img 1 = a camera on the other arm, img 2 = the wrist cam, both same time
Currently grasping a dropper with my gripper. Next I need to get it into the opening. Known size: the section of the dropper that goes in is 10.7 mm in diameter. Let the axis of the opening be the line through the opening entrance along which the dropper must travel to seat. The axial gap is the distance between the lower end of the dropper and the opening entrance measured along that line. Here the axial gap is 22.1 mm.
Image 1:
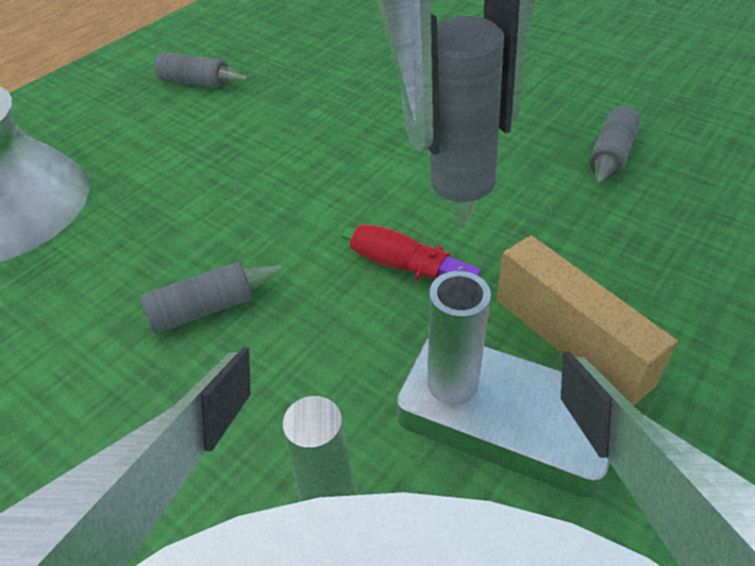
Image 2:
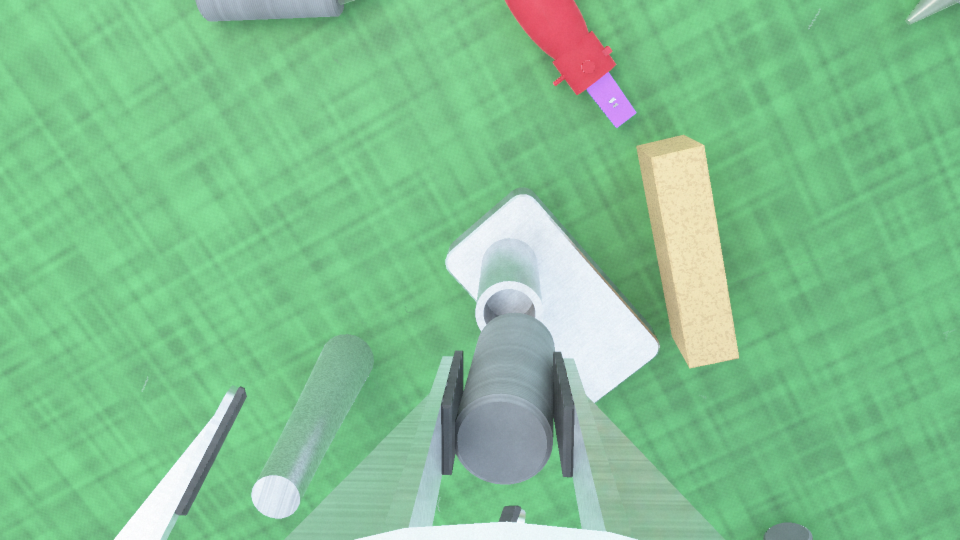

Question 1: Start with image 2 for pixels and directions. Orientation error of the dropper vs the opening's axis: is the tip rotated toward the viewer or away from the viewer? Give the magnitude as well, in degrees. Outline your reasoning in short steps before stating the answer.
If it were straight, the dropper would be seen about 20° from end-on
It's seen about 20° from end-on
Its rear end leans 20 - 20 = 0°
Final answer: 0°
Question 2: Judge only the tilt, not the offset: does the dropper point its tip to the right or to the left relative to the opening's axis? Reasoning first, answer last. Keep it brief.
Tip at (519, 322)
50 mm back along its center line: (505, 416)
If it were straight, that would be at (522, 415)
The difference has a component of 17.1 px to the left
At about 5.45 px/mm, that's 17.1 / 5.45 = 3.1 mm
Its rear end leans asin(3.1 / 50) = 4° that way, so its tip points to the right
Final answer: Right
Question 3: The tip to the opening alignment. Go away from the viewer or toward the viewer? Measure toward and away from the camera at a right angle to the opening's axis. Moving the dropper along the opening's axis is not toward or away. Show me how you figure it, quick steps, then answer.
Image 2: tip at (519, 322), opening at (509, 313)
Image 1: tip at (462, 226), opening at (460, 292)
Let g be the gap along the axis, d the offset away from image 2's camera, and s the offset to the right in image 2
s ≈ 2.6 mm
In image 2 it looks 2.2 mm out along the axis: 0.33 g + 0.94 d - 0.02 s = 2.2
In image 1 it looks 19.2 mm out along the axis: 0.67 g - 0.62 d + 0.41 s = 19.2
Solving: g = 22.1 mm, d = -5.4 mm
Final answer: Away
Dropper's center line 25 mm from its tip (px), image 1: (463, 158)
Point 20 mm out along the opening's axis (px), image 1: (463, 246)
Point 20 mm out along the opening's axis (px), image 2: (509, 340)
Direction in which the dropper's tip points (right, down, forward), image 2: [0.10, -0.28, 0.95]
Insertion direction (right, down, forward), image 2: [0.04, -0.28, 0.96]
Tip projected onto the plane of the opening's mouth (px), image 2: (518, 295)
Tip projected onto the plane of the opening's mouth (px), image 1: (458, 278)
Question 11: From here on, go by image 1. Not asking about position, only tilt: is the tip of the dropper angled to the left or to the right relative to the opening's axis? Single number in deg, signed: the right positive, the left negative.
3
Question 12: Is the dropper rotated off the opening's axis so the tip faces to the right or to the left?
Right
